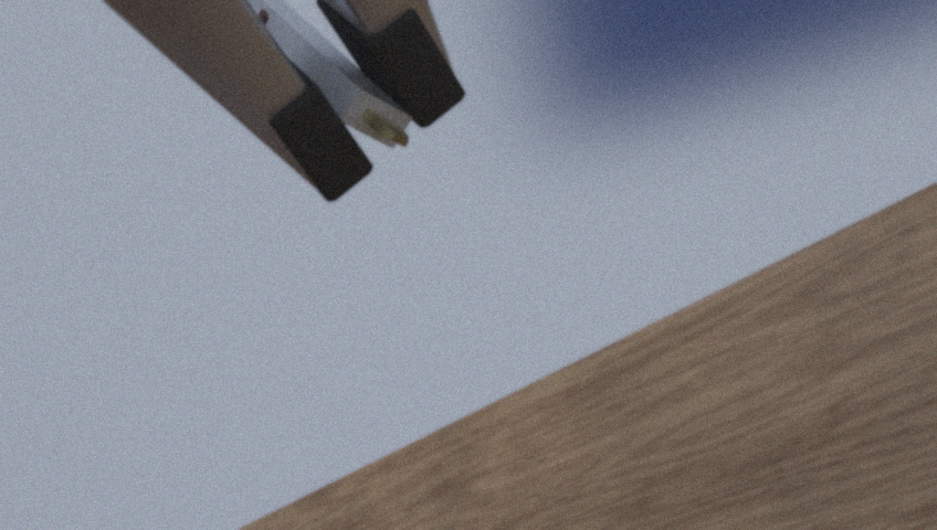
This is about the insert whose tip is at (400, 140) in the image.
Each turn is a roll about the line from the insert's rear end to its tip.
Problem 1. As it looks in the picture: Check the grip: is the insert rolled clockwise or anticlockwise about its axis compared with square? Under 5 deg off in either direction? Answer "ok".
anticlockwise
